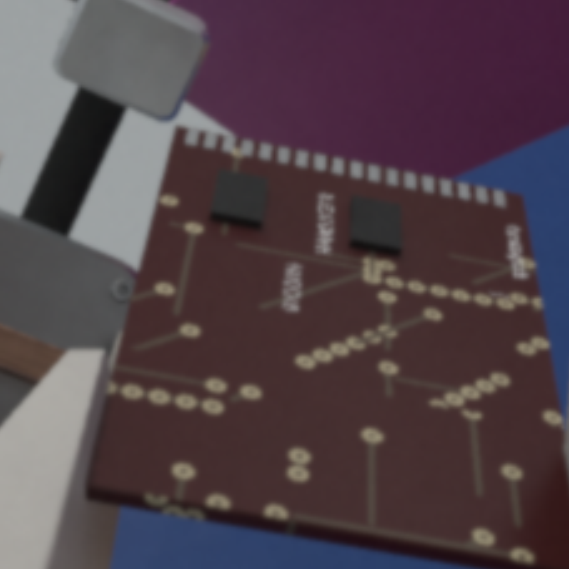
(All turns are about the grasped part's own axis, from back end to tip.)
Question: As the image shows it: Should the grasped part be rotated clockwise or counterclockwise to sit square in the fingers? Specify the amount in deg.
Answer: 12° counterclockwise
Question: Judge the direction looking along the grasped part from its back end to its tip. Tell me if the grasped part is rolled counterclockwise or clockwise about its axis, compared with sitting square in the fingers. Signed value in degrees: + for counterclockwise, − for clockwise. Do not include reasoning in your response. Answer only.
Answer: -12
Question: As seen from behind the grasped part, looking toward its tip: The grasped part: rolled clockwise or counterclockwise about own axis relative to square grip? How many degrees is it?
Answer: 12° clockwise
